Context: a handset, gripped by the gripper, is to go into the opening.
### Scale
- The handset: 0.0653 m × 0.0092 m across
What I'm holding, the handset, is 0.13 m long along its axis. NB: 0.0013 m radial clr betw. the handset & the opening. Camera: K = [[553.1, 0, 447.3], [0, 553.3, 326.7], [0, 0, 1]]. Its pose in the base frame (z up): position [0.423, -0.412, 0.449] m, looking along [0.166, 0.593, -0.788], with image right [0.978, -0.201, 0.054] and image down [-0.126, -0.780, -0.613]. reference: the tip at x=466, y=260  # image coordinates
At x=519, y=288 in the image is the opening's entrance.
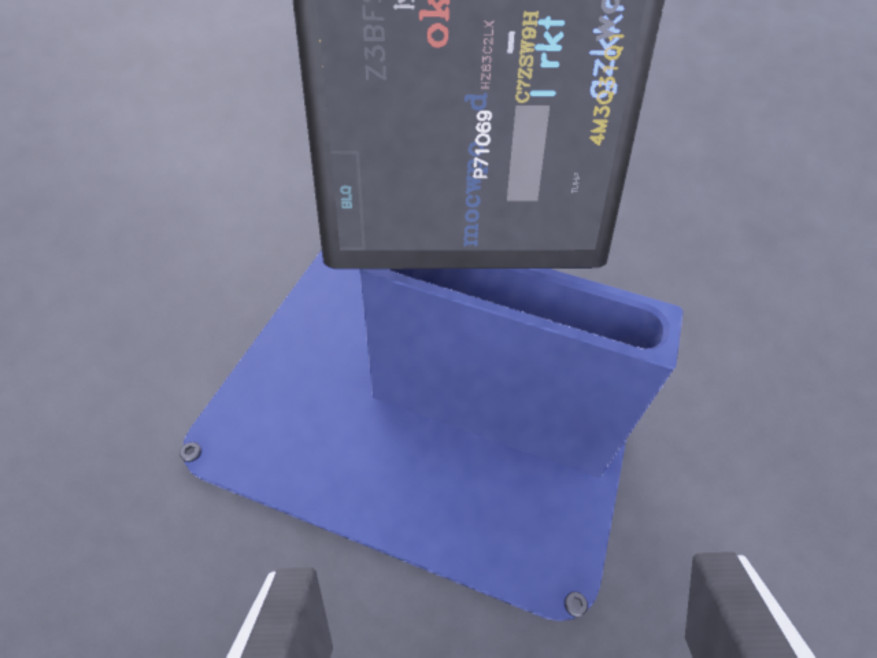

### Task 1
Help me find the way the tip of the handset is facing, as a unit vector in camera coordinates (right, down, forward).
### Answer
[-0.03, 0.81, 0.58]
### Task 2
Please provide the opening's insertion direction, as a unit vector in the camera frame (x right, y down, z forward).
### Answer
[-0.05, 0.61, 0.79]
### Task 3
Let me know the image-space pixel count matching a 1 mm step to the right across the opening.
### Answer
4.3
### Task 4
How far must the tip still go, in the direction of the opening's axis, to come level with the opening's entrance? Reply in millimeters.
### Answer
5 mm
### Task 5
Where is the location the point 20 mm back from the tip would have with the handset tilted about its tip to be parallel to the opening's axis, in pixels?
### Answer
x=474, y=190
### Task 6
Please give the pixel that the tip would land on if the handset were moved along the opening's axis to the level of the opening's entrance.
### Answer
x=464, y=275
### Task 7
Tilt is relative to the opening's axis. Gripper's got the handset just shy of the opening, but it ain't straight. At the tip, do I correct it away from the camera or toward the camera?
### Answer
Away
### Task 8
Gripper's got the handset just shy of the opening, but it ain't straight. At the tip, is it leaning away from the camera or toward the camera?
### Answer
Toward
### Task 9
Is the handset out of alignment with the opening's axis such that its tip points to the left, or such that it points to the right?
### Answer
right
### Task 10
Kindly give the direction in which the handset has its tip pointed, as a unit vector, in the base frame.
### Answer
[-0.03, -0.29, -0.96]
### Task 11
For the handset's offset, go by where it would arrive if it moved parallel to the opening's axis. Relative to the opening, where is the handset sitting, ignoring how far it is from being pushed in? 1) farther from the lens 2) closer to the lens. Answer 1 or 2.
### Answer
1
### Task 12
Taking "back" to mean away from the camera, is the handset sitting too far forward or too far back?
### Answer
too far back
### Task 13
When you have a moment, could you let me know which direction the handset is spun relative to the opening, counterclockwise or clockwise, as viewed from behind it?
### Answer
Counterclockwise
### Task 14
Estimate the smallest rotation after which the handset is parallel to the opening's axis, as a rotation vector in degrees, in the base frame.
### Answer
[17, -2, 0]
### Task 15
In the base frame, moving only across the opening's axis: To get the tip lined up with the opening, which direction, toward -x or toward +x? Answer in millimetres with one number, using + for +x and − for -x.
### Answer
12
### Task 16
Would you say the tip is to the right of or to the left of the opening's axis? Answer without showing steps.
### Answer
left
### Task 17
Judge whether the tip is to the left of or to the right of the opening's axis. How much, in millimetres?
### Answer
13 mm left
